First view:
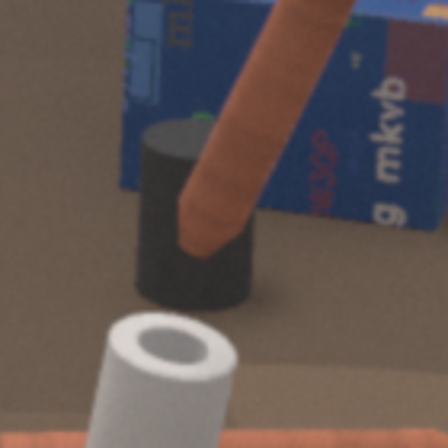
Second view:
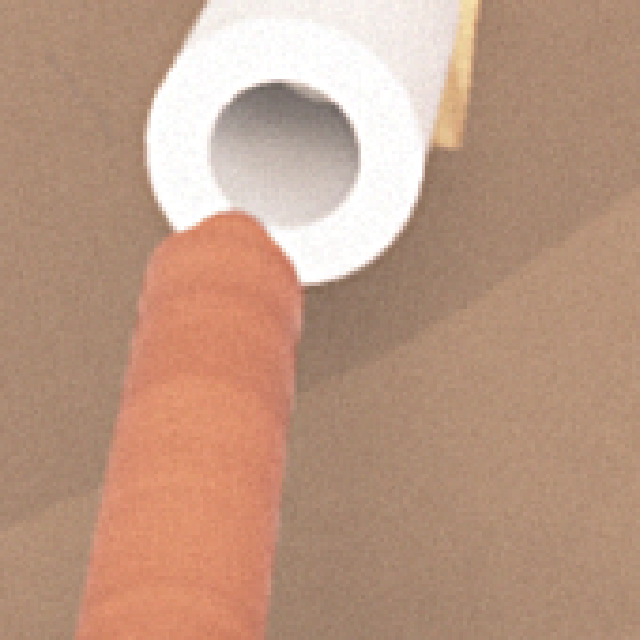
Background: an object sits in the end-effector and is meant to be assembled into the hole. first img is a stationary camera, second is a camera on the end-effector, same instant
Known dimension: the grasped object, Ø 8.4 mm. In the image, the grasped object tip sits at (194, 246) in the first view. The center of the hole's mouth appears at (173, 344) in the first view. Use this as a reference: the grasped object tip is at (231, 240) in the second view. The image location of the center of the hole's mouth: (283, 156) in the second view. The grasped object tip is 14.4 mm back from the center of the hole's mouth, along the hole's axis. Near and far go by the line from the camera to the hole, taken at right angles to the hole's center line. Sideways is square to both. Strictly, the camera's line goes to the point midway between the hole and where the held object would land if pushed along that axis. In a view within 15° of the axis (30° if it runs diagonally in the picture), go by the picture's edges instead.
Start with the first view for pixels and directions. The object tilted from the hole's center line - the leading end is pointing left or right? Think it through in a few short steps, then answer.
Leading end at (194, 246)
30 mm back along its center line: (294, 45)
If it were straight, that would be at (243, 25)
The difference has a component of 55.1 px right
At about 8.42 px/mm, that's 55.1 / 8.42 = 6.5 mm
Its back end leans asin(6.5 / 30) = 13° that way, so its leading end points left
So: Left
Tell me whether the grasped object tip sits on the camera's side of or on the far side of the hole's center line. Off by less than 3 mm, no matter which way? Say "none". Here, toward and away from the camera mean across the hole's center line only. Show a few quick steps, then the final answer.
The first view: leading end at (194, 246), hole at (173, 344)
The second view: leading end at (231, 240), hole at (283, 156)
Let g be the gap along the axis, d the offset away from the first view's camera, and s the offset to the right in the first view
s ≈ -0.1 mm
In the first view it looks 12.2 mm out along the axis: 0.89 g + 0.46 d = 12.2
In the second view it looks 5.3 mm out along the axis: 0.32 g - 0.62 d + 0.72 s = 5.3
Solving: g = 14.4 mm, d = -1.3 mm
So: none
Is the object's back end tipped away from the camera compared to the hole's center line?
No
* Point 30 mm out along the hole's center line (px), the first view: (220, 128)
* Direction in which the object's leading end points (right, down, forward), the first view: [-0.38, 0.84, 0.40]
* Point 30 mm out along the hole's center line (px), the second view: (213, 336)
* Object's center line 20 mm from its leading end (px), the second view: (199, 453)
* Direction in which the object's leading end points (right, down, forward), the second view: [0.00, -0.59, 0.80]
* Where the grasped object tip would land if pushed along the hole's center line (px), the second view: (263, 161)
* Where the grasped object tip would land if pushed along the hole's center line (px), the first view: (172, 349)
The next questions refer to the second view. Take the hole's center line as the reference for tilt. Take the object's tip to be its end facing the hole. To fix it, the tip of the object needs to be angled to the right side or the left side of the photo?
It needs to be angled to the right side.
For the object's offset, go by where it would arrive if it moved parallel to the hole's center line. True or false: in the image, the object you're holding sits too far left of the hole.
True
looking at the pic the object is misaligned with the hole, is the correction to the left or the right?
to the right
